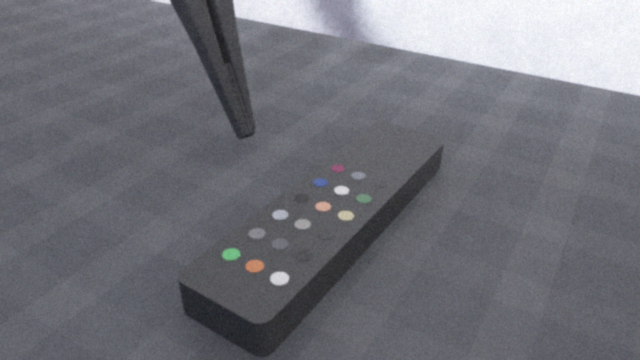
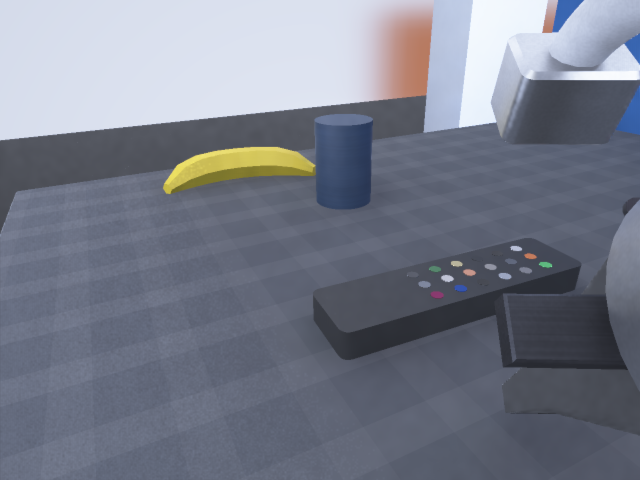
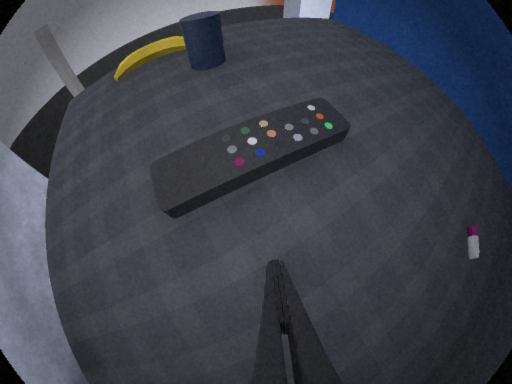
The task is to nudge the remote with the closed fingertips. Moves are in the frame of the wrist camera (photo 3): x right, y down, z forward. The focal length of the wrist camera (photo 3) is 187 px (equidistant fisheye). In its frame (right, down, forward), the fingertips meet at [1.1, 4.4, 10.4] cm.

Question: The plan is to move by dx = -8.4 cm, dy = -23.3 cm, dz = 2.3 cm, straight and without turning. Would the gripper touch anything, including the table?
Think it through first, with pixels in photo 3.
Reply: Path of the gripper's tip: [274, 266] to [188, 16]
Height above the table: 1.0 cm to 8.4 cm
Nothing is in the way.
Answer: No
